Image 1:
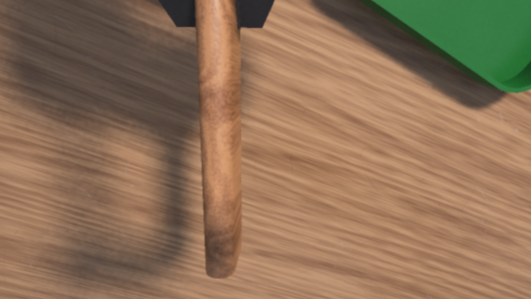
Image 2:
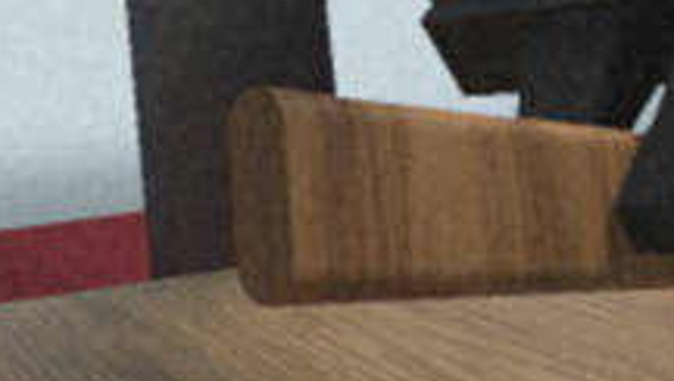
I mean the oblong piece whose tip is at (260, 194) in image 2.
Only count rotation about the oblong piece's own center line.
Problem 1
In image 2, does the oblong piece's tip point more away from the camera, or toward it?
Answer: toward
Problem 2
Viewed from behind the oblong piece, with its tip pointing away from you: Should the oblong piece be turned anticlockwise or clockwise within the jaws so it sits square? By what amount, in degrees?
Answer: anticlockwise, 4°
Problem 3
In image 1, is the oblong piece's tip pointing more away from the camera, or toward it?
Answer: away
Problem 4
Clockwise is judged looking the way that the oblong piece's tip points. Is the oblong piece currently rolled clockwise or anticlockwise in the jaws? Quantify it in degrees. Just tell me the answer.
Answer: clockwise, 4°
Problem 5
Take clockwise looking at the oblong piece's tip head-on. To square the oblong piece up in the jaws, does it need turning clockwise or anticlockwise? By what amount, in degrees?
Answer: clockwise, 4°
